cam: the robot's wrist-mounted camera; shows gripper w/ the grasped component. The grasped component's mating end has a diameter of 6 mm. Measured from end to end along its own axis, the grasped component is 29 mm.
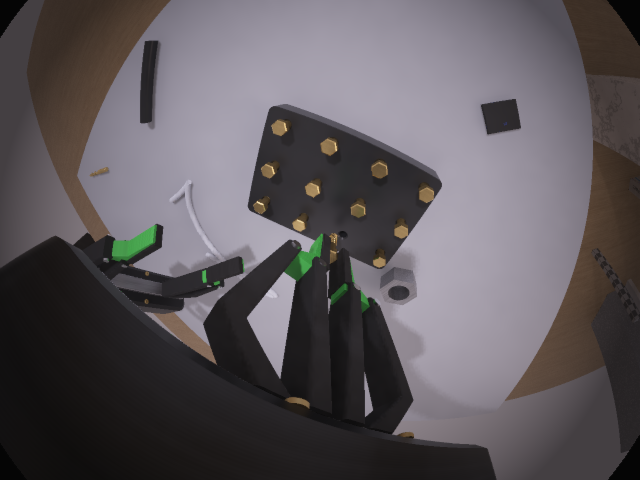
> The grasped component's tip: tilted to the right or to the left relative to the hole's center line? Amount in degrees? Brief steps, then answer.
Tip at (333, 236)
20 mm back along its center line: (331, 249)
If it were straight, that would be at (327, 253)
The difference has a component of 2.3 px to the right
At about 1.5 px/mm, that's 2.3 / 1.5 = 1.5 mm
Its tail end leans asin(1.5 / 20) = 4° that way, so its tip points to the left
Answer: Left, 4°
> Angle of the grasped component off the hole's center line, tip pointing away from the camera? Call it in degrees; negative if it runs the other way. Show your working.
If it were straight, the grasped component would be seen about 37° from end-on
It's seen about 27° from end-on
Its tail end leans 37 - 27 = 10° nearer to the camera, so its tip points further from the camera
Answer: +10
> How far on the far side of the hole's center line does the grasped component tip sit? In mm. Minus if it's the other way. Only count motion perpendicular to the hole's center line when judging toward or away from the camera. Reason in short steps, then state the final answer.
Tip at (333, 236), hole at (342, 235)
Gap along the axis ≈ 8.9 mm
Pushed straight in, it lands at (336, 229)
Its miss has a component of 2.9 px nearer to the camera
Scale that way ≈ 1.05 px/mm
Offset = 2.9 / 1.05 = 2.8 mm
Answer: -2.8
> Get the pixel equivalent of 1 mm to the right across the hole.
1.3
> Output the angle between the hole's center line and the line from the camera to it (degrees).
36°
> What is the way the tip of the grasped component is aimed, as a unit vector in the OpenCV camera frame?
[0.15, -0.45, 0.88]
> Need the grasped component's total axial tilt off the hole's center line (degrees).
12°
